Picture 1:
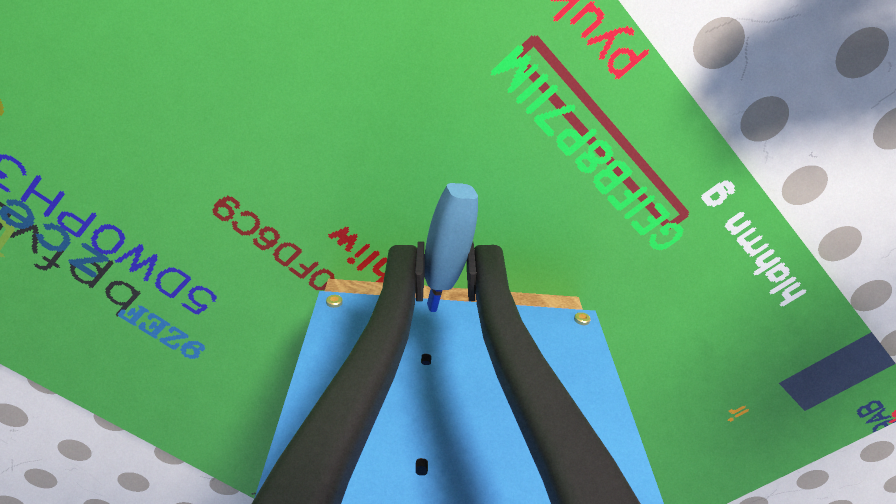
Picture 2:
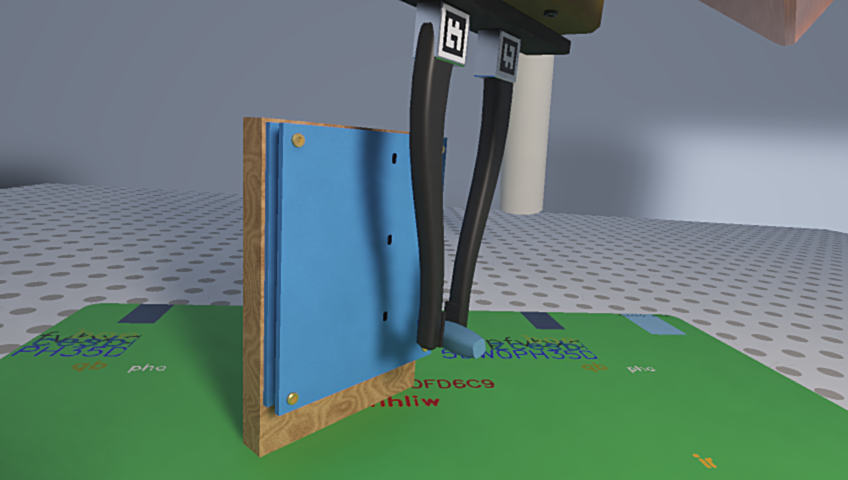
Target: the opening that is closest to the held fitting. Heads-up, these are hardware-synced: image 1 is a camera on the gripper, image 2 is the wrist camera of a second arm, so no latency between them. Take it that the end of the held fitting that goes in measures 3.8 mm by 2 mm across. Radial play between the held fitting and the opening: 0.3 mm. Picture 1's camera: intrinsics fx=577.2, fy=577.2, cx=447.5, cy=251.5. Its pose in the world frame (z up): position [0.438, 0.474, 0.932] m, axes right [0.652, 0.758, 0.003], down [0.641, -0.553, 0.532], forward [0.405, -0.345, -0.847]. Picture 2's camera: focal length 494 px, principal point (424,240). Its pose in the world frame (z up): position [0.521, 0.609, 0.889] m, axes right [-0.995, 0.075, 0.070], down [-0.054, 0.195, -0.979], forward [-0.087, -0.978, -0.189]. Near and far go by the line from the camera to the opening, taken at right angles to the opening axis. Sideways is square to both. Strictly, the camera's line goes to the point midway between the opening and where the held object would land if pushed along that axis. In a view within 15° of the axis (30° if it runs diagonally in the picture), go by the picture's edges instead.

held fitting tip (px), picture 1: (431,307)
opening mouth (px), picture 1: (426,359)
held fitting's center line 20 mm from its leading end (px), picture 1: (448,242)
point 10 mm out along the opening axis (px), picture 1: (428,331)
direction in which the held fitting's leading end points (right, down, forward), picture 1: [-0.21, 0.81, 0.55]
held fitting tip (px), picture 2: (419,323)
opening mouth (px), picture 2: (385,316)
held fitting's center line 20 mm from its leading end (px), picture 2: (452,337)
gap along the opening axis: 20 mm
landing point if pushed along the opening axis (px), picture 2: (385,310)
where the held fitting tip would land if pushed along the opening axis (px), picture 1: (426,366)

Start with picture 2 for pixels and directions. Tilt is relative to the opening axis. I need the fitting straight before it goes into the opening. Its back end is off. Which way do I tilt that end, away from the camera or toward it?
Away from the camera.

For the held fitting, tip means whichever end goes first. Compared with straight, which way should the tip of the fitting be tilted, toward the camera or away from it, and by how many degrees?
Toward the camera, 7°

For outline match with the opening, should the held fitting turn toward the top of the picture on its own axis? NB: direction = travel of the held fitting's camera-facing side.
yes

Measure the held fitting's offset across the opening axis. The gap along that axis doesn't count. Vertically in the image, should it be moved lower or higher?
Lower

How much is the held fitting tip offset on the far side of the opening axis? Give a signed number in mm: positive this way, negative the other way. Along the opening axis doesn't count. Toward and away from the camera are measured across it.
-1

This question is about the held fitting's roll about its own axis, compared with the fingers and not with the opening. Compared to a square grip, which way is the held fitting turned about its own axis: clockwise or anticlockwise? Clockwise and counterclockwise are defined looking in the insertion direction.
anticlockwise
